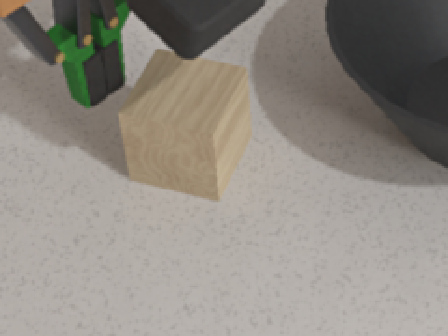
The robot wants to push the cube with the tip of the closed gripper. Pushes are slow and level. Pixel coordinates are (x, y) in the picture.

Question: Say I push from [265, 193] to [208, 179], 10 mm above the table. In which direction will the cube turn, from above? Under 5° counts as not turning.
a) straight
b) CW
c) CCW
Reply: b
